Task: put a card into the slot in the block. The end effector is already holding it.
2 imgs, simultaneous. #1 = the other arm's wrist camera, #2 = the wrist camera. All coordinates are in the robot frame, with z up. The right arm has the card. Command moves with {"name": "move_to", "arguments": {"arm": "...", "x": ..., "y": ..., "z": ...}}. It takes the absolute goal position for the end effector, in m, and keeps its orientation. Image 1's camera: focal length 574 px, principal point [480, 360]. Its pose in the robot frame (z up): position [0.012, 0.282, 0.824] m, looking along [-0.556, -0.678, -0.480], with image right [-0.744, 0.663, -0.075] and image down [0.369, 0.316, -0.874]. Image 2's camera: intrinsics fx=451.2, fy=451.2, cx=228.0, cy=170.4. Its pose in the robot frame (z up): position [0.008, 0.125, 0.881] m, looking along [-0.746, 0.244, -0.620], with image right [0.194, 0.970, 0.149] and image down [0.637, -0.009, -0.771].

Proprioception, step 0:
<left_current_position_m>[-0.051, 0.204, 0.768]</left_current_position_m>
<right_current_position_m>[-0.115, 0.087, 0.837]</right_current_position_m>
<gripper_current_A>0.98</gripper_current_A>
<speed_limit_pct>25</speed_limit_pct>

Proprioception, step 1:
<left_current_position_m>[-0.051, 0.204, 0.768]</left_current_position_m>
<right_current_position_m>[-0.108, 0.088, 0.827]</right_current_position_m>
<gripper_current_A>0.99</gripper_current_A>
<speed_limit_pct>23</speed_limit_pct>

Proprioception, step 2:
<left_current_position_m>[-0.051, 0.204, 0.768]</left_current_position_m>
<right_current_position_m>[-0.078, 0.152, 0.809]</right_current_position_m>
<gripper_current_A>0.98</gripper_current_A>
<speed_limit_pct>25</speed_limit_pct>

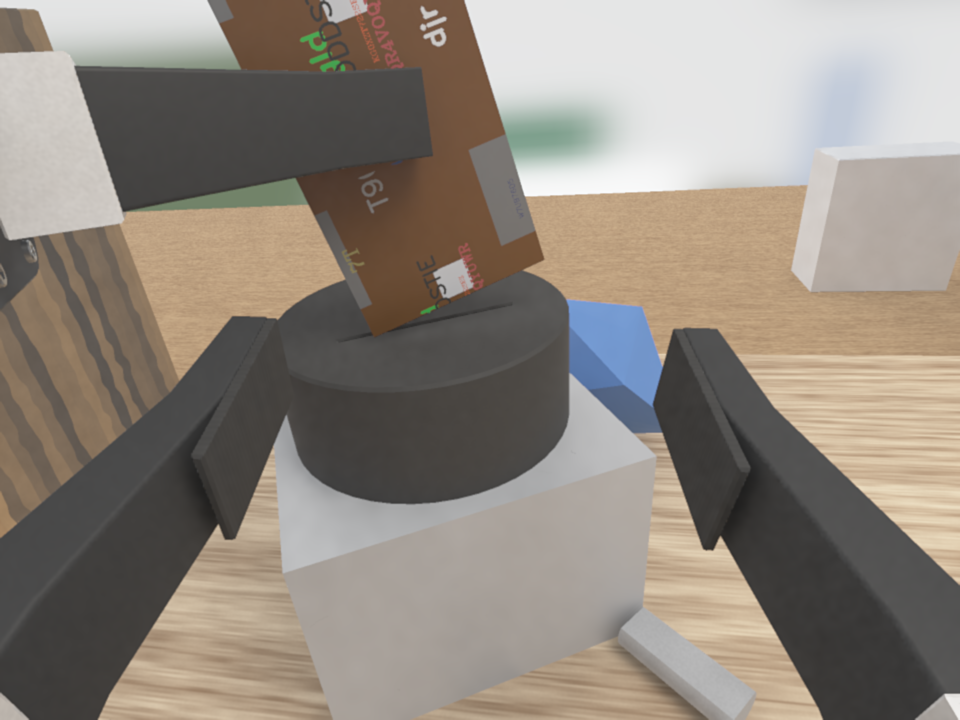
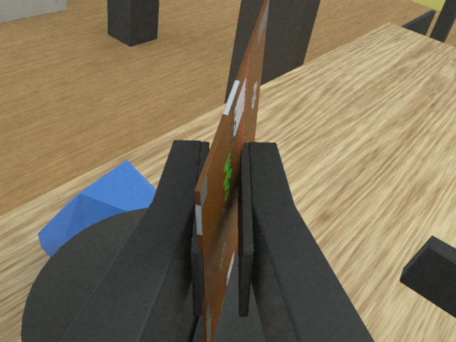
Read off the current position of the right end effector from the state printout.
[-0.078, 0.152, 0.809]

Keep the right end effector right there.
{"name": "move_to", "arguments": {"arm": "right", "x": -0.078, "y": 0.152, "z": 0.809}}

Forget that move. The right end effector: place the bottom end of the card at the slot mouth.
{"name": "move_to", "arguments": {"arm": "right", "x": -0.073, "y": 0.142, "z": 0.801}}
